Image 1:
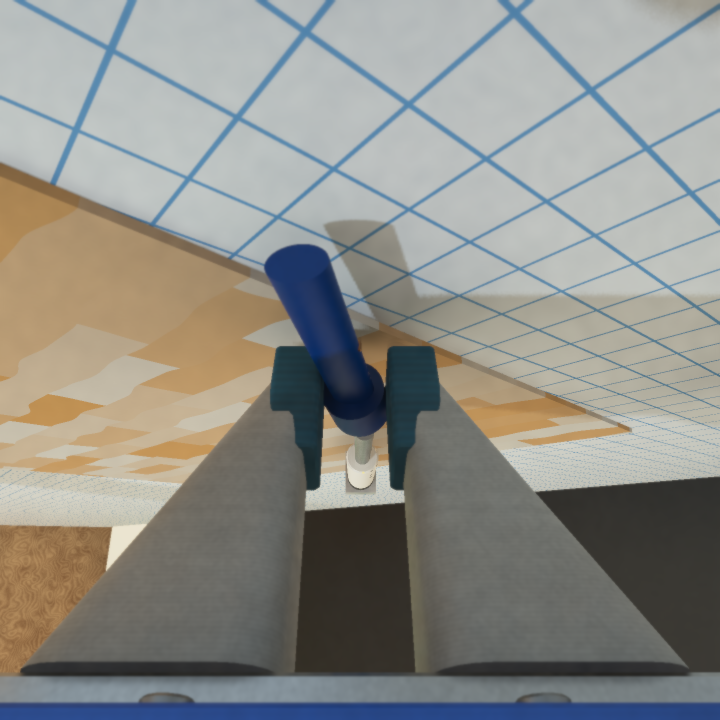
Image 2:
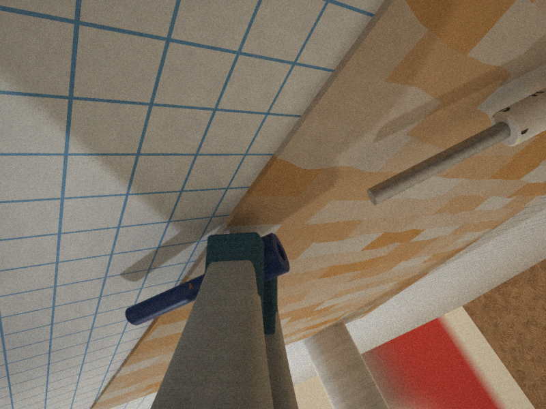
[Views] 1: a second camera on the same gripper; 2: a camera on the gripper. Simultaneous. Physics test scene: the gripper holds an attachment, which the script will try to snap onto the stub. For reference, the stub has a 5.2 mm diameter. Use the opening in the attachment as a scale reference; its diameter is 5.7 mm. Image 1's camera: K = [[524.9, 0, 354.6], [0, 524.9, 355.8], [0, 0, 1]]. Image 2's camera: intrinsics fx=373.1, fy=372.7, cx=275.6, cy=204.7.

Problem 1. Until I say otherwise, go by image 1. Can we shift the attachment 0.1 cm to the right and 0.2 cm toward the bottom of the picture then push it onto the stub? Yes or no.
No. That move goes the wrong way. Tilt the attachment's rear end 10° to the right and 7° toward the bottom of the picture, pivoting on its leading end. Shift the attachment 0.1 cm to the right and 0.2 cm toward the top of the picture. Then push it straight on.
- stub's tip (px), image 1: (364, 430)
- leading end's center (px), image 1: (360, 409)
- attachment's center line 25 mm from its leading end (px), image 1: (337, 355)
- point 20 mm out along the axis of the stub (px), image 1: (366, 413)
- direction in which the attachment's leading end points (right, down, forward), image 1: [0.17, 0.45, 0.88]
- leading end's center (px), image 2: (280, 251)
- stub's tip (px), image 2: (371, 197)
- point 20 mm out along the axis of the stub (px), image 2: (310, 228)
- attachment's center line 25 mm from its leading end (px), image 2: (206, 284)
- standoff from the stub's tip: 3.1 cm
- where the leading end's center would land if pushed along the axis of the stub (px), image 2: (374, 203)
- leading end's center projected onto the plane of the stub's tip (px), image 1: (359, 437)
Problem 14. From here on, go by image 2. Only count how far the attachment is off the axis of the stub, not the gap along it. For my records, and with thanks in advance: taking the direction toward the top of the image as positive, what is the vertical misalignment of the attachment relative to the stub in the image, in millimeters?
-2 mm
